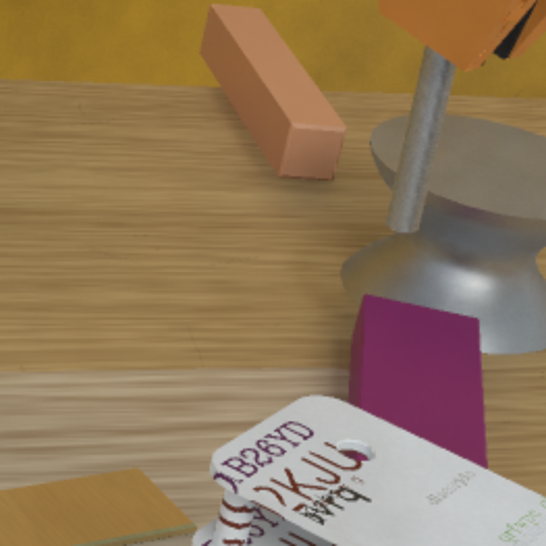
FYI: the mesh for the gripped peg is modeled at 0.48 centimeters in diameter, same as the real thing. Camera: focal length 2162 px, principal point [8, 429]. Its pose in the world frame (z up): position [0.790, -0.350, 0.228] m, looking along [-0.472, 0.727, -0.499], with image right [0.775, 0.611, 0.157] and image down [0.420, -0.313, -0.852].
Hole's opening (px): [355, 450]
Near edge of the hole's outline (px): [353, 459]
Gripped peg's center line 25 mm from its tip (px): [438, 64]
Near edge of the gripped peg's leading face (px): [399, 233]
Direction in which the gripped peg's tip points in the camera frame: [-0.12, 0.86, 0.50]
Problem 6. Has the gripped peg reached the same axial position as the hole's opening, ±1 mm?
No
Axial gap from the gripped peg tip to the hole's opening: 35 mm
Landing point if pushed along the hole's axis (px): [345, 429]
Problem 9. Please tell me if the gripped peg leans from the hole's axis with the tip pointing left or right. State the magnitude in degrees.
Right, 2 degrees
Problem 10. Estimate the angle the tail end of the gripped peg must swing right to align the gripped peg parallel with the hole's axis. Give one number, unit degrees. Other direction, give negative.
2
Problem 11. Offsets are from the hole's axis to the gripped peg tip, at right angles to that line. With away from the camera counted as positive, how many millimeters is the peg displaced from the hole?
5 mm
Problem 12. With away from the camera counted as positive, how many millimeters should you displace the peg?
-5 mm
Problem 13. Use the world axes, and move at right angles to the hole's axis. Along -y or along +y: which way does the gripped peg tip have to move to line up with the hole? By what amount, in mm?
-y, 4 mm
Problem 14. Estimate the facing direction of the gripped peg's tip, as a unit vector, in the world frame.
[0.04, 0.02, -1.00]
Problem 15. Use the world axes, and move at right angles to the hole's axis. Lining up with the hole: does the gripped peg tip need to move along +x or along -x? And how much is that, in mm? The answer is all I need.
+x, 4 mm
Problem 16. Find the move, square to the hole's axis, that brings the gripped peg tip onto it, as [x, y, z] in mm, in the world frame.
[4.3, -4.2, 0.0]
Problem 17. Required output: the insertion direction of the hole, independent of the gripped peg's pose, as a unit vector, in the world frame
[0.00, 0.00, -1.00]
